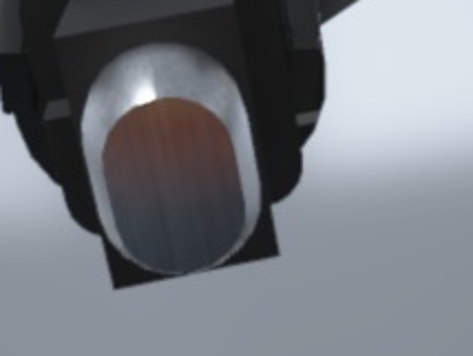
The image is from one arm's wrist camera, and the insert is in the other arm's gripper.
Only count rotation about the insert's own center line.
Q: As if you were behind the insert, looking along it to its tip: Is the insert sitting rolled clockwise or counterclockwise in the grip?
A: Clockwise
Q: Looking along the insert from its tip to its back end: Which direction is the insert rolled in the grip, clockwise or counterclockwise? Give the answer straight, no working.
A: Counterclockwise
